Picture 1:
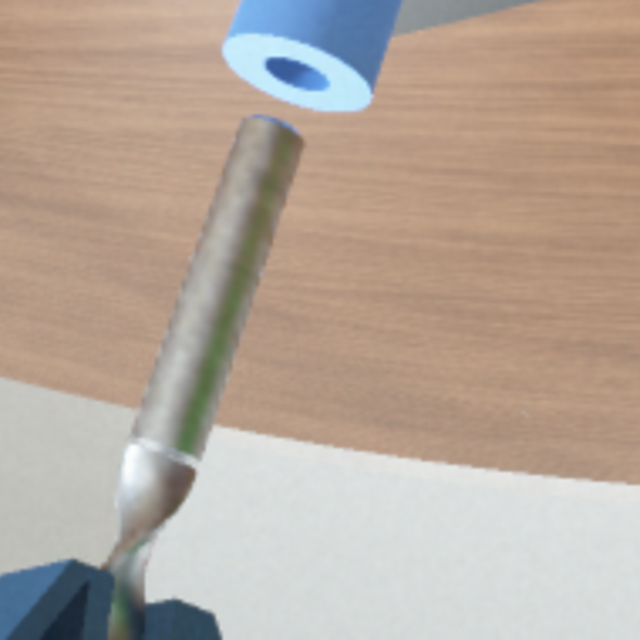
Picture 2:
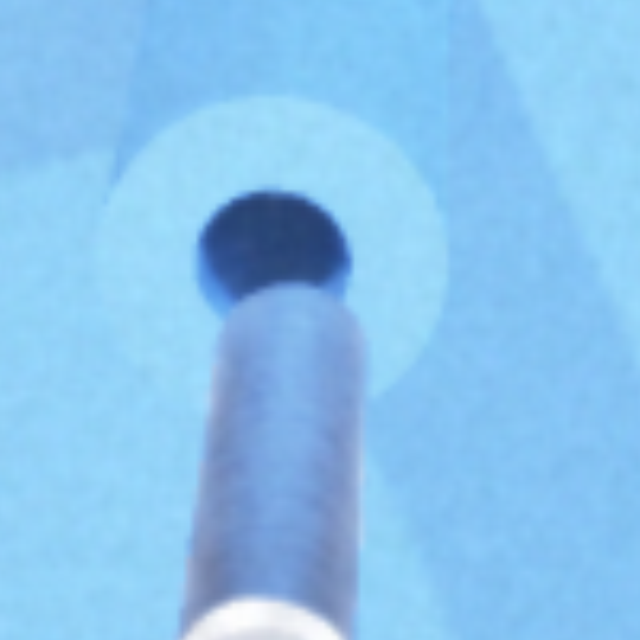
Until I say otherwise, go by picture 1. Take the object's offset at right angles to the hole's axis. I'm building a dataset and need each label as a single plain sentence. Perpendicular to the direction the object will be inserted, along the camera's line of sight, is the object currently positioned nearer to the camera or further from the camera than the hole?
It is positioned nearer to the camera.
